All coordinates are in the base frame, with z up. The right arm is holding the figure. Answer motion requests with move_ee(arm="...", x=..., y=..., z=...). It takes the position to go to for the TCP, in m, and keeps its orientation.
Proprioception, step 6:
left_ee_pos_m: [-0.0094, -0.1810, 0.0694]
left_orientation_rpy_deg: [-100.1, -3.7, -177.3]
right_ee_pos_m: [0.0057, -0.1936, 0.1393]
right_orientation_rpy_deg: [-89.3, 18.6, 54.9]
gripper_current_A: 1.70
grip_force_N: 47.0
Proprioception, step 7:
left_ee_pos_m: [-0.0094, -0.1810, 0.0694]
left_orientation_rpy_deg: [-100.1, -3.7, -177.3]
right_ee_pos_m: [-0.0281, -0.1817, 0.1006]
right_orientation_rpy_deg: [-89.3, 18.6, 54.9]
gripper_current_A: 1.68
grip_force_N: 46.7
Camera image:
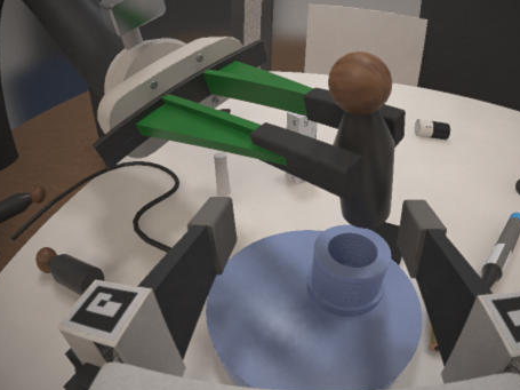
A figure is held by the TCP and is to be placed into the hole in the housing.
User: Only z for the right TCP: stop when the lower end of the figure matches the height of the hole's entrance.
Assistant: move_ee(arm="right", x=-0.0281, y=-0.1817, z=0.0783)
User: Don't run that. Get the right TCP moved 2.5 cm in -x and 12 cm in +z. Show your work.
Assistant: Now at [-0.0281, -0.1817, 0.1006]
Move by [-0.0250, 0.0000, 0.1200]
x: -0.0281 - 0.0250 = -0.0531
y: -0.1817 + 0.0000 = -0.1817
z: 0.1006 + 0.1200 = 0.2206
Final answer: move_ee(arm="right", x=-0.0531, y=-0.1817, z=0.2206)
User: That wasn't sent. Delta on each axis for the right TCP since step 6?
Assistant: [-0.0338, 0.0119, -0.0387]
